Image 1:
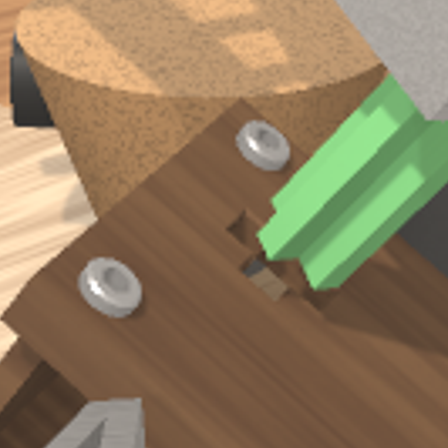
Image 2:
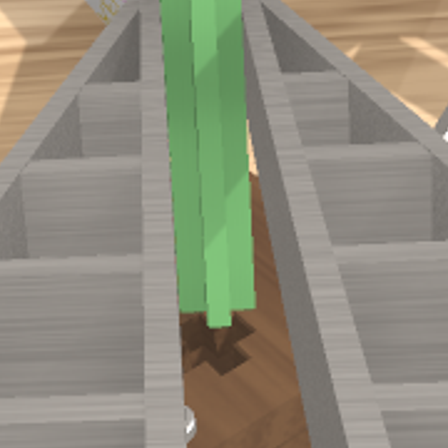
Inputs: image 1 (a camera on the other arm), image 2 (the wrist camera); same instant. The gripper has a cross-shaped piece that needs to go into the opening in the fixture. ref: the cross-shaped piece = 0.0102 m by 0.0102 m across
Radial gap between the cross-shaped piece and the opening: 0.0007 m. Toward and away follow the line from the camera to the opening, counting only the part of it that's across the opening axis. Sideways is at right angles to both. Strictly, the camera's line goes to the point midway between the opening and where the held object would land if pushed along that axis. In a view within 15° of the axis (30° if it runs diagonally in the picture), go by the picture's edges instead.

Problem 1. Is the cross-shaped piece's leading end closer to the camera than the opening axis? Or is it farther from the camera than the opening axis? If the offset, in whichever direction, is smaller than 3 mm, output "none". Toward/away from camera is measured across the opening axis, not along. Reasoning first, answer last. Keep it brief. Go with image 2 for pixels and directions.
Image 2: tip at x=216, y=305, opening at x=209, y=341
Image 1: tip at x=302, y=244, opening at x=283, y=259
Let g be the gap along the axis, d the offset away from image 2's camera, and s the offset to the right in image 2
s ≈ 1.9 mm
In image 2 it looks 4.4 mm out along the axis: 0.74 g + 0.67 d = 4.4
In image 1 it looks 2.3 mm out along the axis: 0.83 g - 0.28 d - 0.49 s = 2.3
Solving: g = 4.5 mm, d = 1.7 mm
Answer: none
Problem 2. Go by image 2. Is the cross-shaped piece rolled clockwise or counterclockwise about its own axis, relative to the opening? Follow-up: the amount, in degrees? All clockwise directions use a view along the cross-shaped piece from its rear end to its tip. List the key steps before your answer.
Across its tip, its midline runs from x=179, y=307 to x=254, y=303
Matched to the opening, that would run from x=185, y=318 to x=246, y=292
So it's rolled about 31° clockwise
Answer: clockwise, 31 degrees
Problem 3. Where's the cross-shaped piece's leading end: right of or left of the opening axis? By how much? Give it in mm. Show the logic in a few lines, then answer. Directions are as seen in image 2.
Tip at x=216, y=305, opening at x=209, y=341
Gap along the axis ≈ 4.5 mm
Pushed straight in, it lands at x=221, y=331
Its miss has a component of 13.7 px right
Scale that way ≈ 7.26 px/mm
Offset = 13.7 / 7.26 = 1.9 mm
Answer: right, 1.9 mm
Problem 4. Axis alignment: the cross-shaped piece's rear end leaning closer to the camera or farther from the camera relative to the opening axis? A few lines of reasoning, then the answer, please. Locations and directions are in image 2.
If it were straight, the cross-shaped piece would be seen about 49° from end-on
It's seen about 56° from end-on
Its rear end leans 56 - 49 = 7° farther from the camera, so its tip points closer to the camera
Answer: farther
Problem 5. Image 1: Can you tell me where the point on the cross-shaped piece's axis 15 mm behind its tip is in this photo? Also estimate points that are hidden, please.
x=389, y=156
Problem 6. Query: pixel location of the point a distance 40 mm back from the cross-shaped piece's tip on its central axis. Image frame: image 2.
x=201, y=34
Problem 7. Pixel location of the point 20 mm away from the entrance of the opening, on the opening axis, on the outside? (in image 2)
x=187, y=222
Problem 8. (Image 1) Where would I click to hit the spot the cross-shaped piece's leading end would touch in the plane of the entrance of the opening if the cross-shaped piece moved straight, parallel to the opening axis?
x=277, y=273
